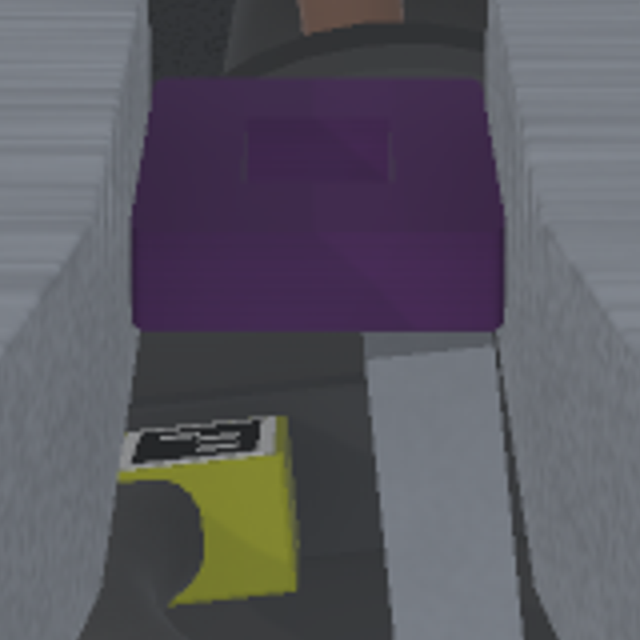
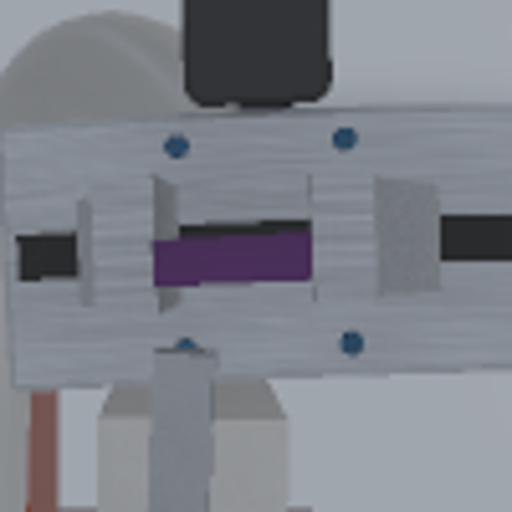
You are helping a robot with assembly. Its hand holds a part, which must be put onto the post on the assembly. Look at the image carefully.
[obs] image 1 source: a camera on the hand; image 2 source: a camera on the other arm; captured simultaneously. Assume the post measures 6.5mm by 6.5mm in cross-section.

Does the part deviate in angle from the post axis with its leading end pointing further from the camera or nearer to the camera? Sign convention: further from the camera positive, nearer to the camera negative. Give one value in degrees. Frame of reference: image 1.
1
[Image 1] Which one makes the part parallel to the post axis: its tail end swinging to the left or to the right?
left
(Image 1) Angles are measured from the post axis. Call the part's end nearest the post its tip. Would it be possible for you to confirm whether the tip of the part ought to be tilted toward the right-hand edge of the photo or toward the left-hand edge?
It ought to be tilted toward the right-hand edge.
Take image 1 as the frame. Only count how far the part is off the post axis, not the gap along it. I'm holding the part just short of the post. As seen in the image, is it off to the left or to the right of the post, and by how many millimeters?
To the left, 4.9 mm
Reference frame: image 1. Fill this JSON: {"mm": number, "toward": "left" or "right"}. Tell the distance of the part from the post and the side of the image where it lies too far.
{"mm": 4.9, "toward": "left"}
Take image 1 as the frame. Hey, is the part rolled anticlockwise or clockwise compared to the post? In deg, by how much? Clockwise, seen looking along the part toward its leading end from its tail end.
clockwise, 2°
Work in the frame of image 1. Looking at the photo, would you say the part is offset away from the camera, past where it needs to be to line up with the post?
No
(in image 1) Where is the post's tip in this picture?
(425, 320)
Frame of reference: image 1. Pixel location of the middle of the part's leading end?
(318, 246)
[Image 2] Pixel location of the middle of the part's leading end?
(237, 281)
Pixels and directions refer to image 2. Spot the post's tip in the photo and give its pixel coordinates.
(186, 351)
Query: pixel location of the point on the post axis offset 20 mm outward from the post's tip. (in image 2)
(196, 164)
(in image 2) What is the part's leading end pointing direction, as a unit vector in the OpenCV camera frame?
[0.03, 0.98, 0.21]
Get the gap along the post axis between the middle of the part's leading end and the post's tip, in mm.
7.5 mm
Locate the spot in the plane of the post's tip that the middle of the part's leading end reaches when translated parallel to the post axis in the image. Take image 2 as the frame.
(233, 348)
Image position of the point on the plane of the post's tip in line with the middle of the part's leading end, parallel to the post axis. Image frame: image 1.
(333, 390)
